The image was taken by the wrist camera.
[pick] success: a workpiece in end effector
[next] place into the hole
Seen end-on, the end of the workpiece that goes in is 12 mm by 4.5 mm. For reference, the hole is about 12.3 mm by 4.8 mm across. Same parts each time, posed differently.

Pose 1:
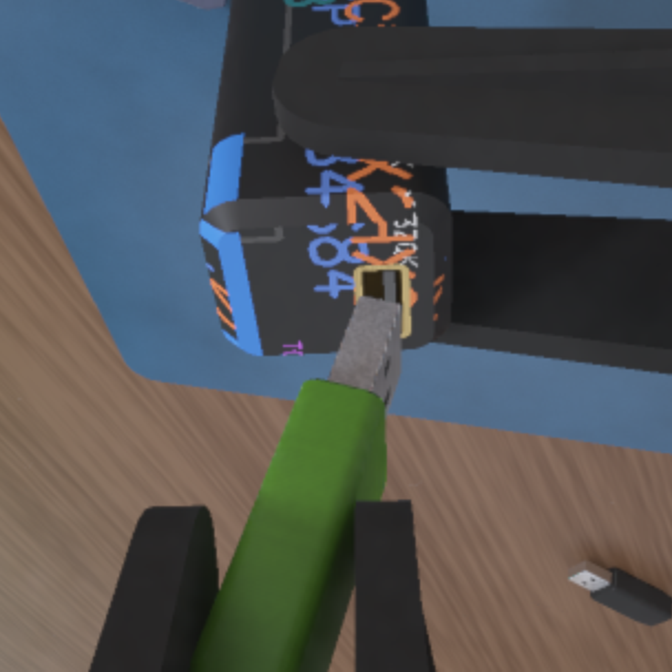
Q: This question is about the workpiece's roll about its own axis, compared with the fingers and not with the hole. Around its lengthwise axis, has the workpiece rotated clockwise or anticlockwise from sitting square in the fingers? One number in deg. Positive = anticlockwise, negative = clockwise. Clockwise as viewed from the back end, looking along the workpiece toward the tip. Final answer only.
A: 0

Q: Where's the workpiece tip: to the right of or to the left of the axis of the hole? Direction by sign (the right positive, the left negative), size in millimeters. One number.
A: -0.3

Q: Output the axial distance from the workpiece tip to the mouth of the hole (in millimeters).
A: 12.1 mm

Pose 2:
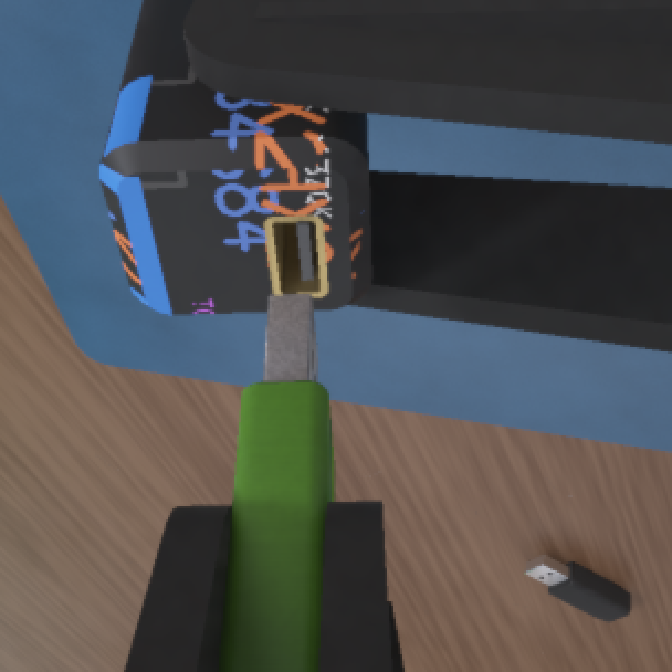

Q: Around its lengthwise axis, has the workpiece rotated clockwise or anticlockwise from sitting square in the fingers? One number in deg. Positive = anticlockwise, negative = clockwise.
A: 0

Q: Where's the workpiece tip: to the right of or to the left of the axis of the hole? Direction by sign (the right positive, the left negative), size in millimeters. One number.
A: 0.0

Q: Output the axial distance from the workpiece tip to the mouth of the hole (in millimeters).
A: 10.0 mm

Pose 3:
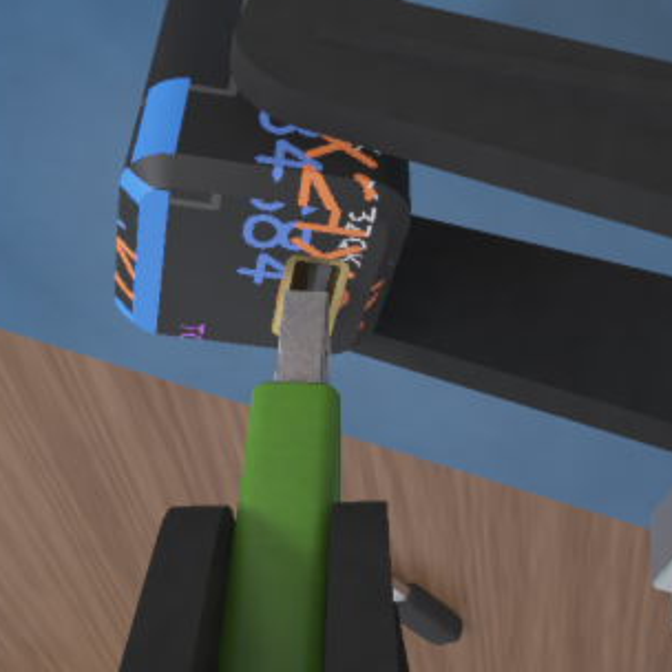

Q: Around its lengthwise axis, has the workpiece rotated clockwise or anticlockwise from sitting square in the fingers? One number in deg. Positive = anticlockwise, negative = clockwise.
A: -1

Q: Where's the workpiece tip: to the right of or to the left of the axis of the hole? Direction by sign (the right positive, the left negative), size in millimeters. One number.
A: 0.1

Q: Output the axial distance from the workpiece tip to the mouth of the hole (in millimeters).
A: 2.2 mm
